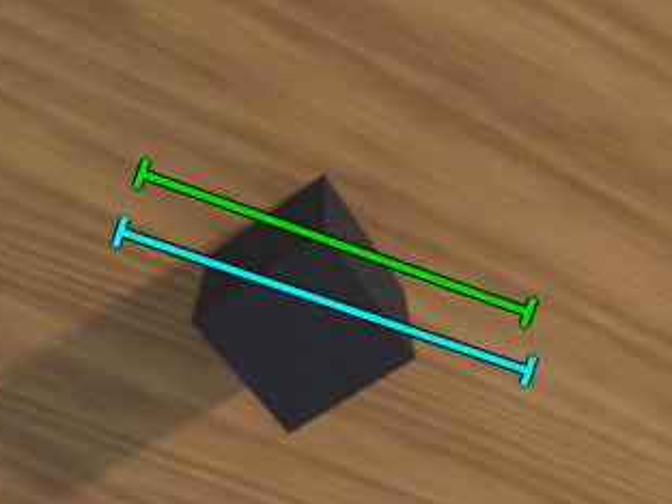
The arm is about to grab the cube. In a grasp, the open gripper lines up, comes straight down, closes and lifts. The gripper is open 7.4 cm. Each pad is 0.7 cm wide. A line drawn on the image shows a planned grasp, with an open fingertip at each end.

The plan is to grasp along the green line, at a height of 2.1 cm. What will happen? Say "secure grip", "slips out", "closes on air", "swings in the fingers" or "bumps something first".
slips out
